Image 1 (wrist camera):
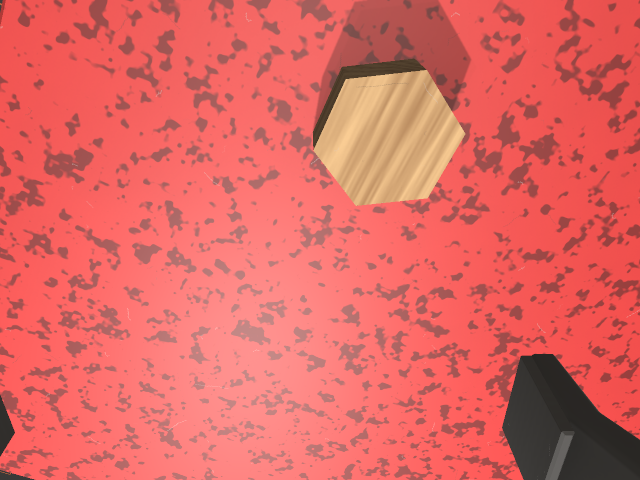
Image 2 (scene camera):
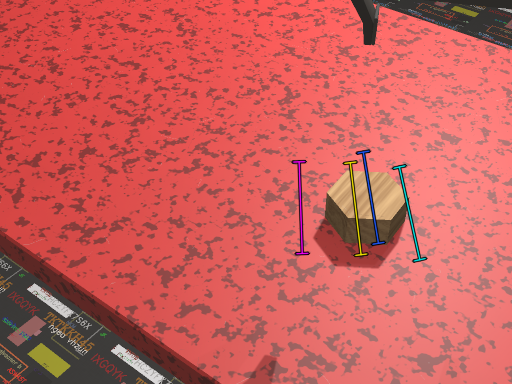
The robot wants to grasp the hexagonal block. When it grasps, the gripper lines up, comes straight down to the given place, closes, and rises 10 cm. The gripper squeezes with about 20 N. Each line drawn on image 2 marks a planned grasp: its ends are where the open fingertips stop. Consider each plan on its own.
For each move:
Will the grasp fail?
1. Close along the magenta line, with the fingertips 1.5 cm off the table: Yes.
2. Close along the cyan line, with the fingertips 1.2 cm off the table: Yes.
